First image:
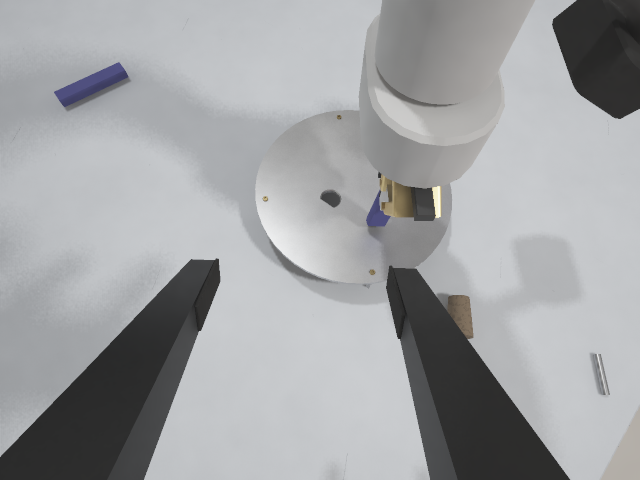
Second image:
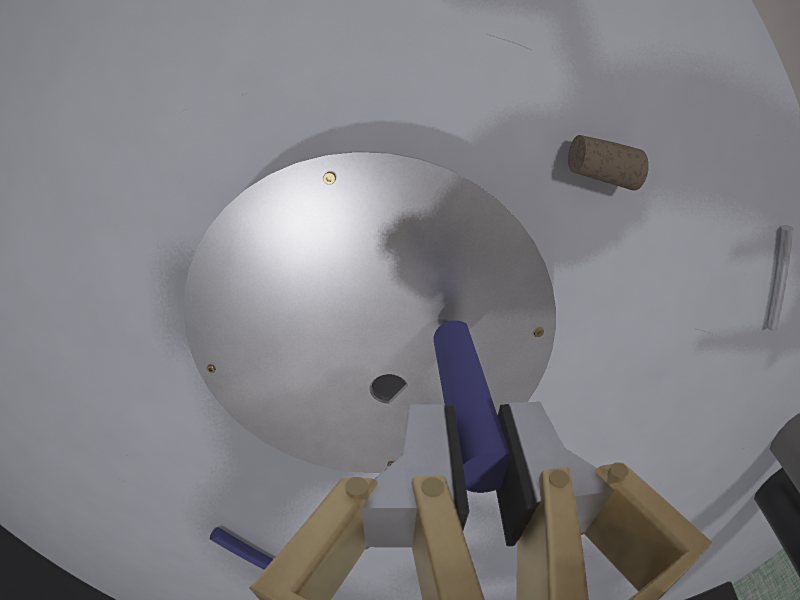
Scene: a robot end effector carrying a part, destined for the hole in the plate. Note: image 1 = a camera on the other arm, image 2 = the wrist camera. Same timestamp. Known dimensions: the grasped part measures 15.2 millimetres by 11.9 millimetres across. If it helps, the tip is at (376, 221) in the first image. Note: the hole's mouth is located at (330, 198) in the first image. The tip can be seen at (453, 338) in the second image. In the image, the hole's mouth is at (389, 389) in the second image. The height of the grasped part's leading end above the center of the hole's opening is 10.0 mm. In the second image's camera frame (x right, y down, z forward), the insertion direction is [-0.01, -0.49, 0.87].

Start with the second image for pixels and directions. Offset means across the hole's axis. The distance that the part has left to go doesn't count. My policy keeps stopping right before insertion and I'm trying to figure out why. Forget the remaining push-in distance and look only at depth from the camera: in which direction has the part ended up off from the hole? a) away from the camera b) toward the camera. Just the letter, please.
b

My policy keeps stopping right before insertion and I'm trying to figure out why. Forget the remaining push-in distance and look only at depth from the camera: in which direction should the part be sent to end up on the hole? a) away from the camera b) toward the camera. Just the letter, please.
a

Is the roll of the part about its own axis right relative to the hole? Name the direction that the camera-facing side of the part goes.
no

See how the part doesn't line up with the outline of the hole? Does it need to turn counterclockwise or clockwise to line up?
clockwise

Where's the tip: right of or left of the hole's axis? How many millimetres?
right, 27 mm

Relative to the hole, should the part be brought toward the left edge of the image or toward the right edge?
It should be brought toward the left edge.

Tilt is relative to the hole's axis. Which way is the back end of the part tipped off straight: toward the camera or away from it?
The back end is tipped toward the camera.

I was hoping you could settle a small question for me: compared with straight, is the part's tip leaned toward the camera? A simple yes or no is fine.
No

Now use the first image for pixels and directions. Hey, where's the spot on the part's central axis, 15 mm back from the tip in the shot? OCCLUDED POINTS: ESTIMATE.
(380, 212)

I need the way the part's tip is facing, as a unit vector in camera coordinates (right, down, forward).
[-0.10, 0.38, 0.92]

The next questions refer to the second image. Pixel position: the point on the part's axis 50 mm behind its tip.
(477, 431)

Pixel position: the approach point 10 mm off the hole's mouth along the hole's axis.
(388, 404)

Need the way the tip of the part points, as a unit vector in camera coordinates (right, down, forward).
[-0.02, -0.44, 0.90]

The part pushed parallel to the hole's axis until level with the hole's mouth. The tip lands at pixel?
(450, 324)

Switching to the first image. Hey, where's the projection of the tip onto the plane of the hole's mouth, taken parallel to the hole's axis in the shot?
(374, 226)

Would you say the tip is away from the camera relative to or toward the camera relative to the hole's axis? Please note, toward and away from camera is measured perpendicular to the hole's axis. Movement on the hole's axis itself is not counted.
toward

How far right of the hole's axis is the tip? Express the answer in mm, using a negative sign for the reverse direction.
38
